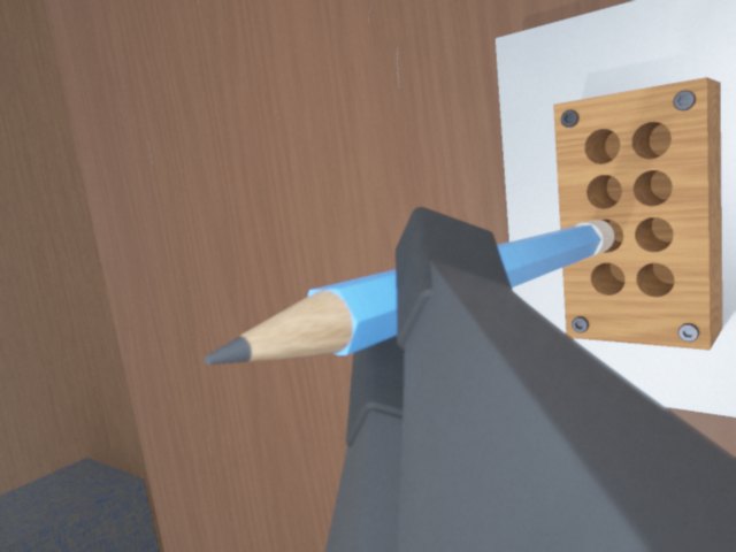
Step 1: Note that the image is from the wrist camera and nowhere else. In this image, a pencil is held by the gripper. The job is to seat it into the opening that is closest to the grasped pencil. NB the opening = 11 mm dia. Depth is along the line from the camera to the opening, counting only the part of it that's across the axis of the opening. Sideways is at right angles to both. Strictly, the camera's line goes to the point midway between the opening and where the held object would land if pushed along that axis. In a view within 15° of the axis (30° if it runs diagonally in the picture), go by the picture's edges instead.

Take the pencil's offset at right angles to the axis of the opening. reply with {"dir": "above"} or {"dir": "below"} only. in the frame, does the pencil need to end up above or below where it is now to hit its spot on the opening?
{"dir": "below"}

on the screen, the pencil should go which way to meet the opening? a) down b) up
a

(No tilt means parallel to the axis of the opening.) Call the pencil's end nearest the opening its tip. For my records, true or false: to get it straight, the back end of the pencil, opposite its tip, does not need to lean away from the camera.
False

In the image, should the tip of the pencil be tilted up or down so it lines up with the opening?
up

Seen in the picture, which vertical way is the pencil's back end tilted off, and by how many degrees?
Up, 2°
